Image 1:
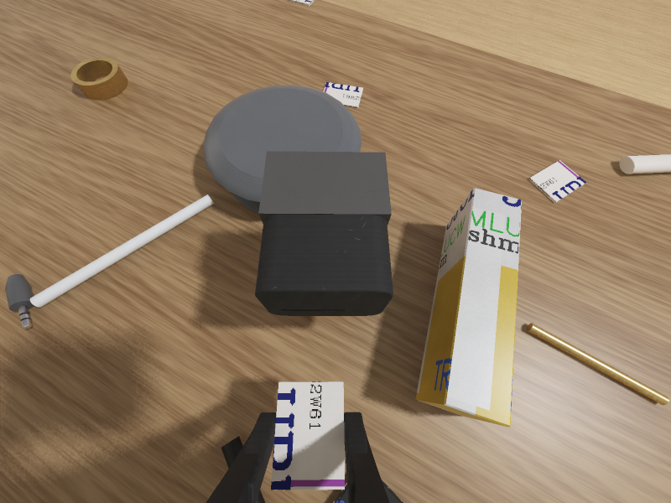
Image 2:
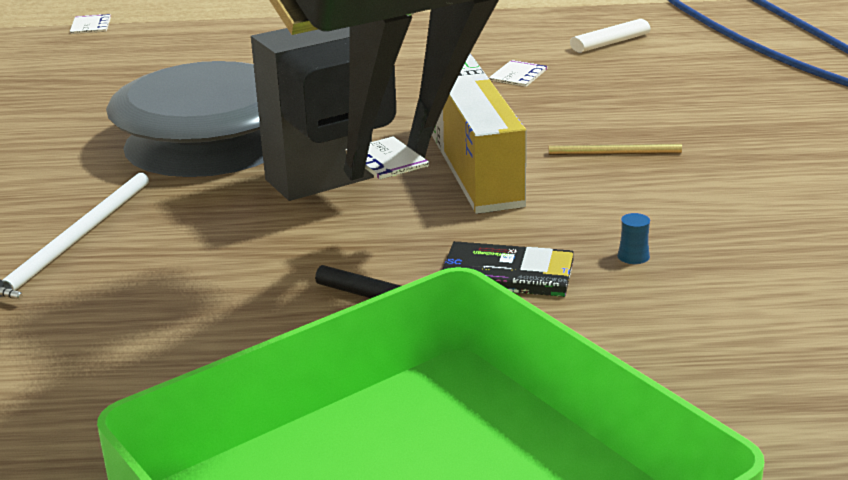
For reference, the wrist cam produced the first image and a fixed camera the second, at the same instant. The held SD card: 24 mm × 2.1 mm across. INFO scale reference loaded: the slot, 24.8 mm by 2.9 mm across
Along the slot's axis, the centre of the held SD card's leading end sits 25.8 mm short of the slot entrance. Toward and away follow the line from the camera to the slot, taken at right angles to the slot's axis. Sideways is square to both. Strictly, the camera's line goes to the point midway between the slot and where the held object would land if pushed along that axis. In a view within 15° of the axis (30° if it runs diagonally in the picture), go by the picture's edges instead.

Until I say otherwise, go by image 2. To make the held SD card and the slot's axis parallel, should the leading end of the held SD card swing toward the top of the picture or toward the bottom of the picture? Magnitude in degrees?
0°
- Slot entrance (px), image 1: [312, 310]
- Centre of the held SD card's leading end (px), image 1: [311, 381]
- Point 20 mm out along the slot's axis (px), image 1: [311, 364]
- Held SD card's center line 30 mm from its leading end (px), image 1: [308, 481]
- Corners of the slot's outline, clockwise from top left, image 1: [281, 309], [344, 309], [343, 311], [282, 311]
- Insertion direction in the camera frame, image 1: [0.00, -0.91, 0.42]
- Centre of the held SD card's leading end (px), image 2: [369, 144]
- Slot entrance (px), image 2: [342, 117]
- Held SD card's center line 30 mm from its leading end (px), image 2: [402, 169]
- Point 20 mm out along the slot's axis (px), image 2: [362, 132]
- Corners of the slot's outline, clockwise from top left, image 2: [318, 120], [366, 108], [366, 114], [318, 126]
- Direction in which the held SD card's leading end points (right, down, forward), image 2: [-0.50, -0.41, 0.76]
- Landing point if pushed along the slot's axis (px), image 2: [343, 125]
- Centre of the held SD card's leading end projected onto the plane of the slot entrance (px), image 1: [313, 312]
